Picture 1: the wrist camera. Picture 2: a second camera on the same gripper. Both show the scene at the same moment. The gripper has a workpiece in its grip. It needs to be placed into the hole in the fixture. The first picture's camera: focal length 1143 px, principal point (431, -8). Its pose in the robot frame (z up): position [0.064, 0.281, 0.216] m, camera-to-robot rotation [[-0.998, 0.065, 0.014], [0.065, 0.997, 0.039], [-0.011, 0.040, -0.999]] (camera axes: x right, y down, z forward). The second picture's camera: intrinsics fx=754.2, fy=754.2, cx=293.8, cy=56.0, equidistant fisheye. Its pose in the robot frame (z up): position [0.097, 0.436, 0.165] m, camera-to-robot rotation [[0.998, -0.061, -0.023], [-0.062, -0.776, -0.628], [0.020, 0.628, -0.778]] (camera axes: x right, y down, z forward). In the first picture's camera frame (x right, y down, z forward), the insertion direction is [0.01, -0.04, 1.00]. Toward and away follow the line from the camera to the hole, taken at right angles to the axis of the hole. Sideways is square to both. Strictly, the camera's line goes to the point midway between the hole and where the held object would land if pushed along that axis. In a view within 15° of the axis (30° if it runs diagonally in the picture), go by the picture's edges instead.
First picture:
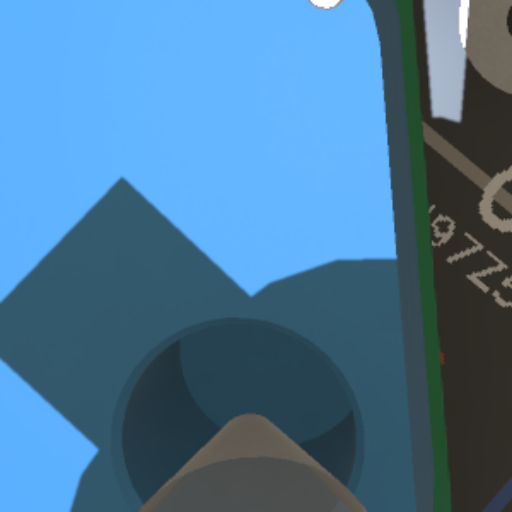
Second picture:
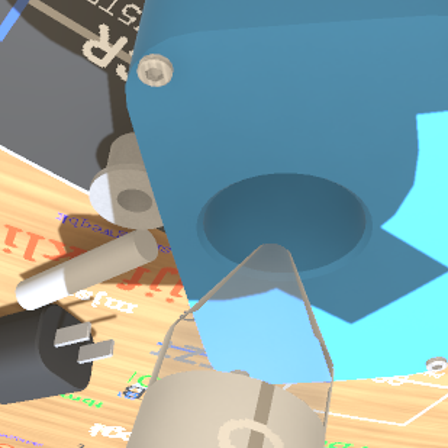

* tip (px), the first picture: (248, 439)
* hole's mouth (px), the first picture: (237, 443)
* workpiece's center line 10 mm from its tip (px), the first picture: (248, 494)
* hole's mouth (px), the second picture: (284, 231)
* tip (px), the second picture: (273, 256)
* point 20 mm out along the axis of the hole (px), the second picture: (286, 335)
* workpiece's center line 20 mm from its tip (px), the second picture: (250, 350)
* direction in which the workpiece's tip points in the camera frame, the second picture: [0.14, -0.49, 0.86]
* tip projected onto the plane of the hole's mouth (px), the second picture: (273, 239)
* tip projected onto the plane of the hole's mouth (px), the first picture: (254, 425)
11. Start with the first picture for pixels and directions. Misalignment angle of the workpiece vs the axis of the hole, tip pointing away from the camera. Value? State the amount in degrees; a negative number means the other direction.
-5
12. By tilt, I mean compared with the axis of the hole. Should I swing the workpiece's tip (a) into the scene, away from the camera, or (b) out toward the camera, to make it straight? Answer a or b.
a
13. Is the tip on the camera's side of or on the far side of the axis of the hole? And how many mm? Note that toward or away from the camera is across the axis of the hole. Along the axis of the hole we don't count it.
2.7 mm to the camera's side
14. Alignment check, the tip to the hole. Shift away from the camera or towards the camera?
away
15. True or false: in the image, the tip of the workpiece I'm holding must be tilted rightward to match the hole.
True
